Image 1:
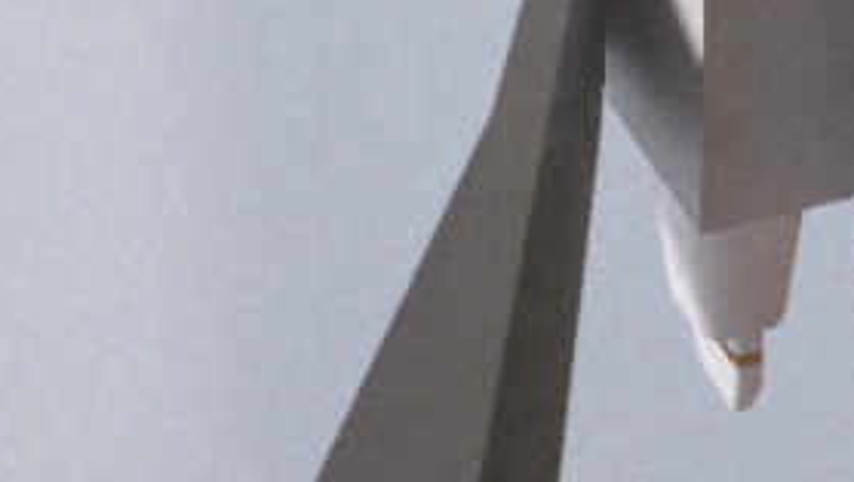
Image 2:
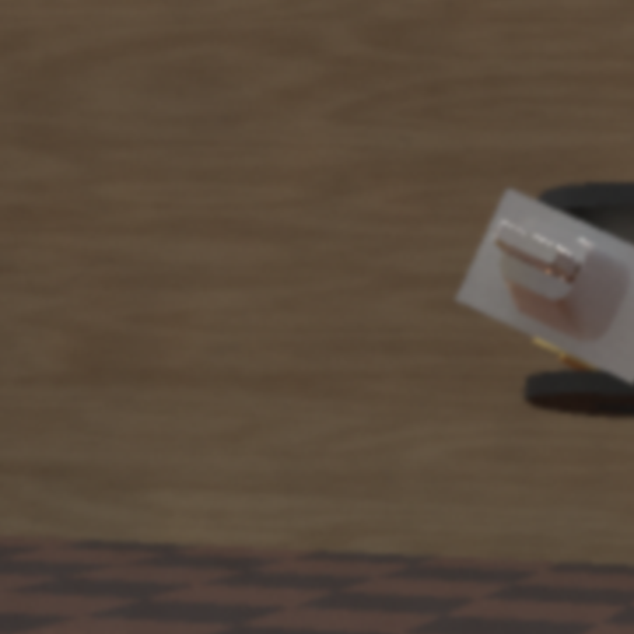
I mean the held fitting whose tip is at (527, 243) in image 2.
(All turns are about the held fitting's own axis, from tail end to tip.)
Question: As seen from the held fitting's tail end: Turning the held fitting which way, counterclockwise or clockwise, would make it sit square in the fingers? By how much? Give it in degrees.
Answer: Clockwise, 22.7°
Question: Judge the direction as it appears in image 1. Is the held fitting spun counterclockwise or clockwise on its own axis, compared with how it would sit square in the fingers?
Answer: Counterclockwise
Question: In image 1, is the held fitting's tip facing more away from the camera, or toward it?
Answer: Away
